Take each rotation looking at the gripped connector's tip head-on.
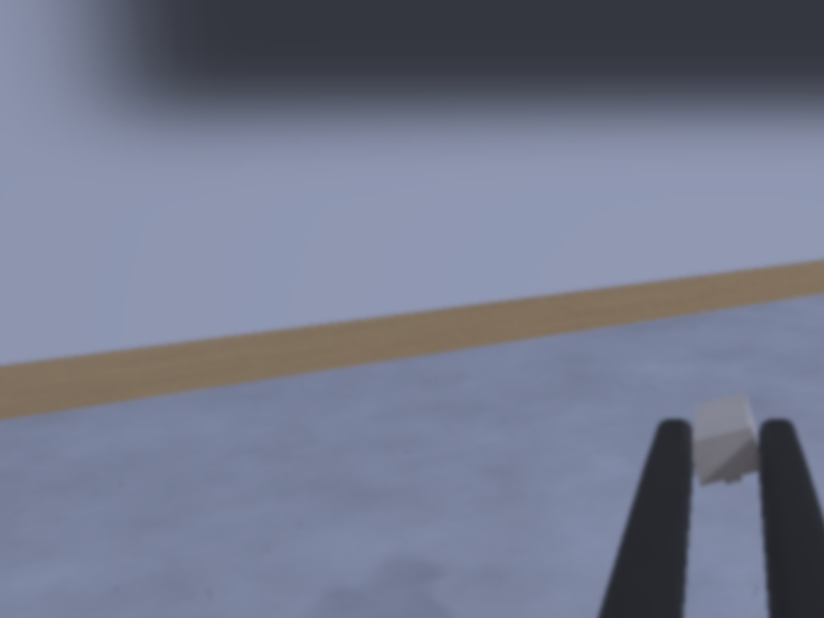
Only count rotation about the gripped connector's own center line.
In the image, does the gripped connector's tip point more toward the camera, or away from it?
Away
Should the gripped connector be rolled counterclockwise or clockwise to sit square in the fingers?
Counterclockwise
